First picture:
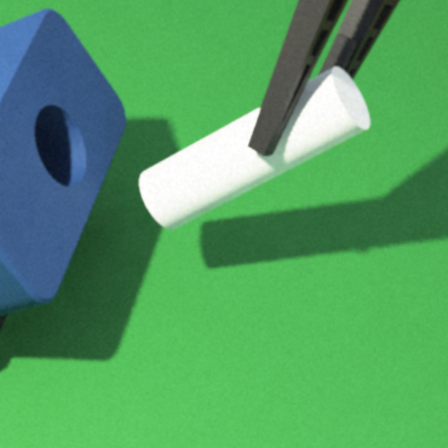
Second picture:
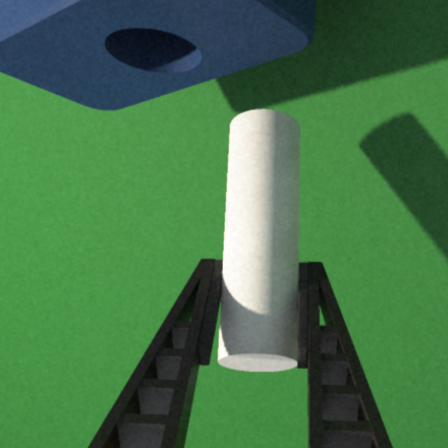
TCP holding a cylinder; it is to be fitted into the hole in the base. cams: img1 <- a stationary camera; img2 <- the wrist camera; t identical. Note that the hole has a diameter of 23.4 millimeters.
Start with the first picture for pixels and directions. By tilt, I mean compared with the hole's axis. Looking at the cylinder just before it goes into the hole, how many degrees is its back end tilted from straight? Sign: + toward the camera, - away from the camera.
-5°
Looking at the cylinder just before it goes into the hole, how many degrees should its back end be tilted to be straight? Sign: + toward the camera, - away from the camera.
+5°
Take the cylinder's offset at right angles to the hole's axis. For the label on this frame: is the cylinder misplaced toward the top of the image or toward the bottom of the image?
Bottom
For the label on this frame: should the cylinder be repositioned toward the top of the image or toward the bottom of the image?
Top
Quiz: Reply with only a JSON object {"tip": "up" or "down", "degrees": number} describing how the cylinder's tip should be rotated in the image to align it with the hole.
{"tip": "up", "degrees": 10}
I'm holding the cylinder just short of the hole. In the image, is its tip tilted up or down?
Down
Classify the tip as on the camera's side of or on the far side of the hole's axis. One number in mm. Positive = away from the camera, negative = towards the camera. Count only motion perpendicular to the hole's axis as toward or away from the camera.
24.7
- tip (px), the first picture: (159, 200)
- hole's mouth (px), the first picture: (60, 145)
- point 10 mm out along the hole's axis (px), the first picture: (89, 135)
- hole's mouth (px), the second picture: (153, 51)
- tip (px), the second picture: (265, 128)
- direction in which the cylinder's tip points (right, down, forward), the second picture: [0.02, -0.93, 0.37]
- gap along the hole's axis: 10.5 mm
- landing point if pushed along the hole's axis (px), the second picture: (268, 91)
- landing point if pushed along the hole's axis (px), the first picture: (129, 208)
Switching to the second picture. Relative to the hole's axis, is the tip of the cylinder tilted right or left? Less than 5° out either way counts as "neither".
neither
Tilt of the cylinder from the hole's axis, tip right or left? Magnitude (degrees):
left, 2°
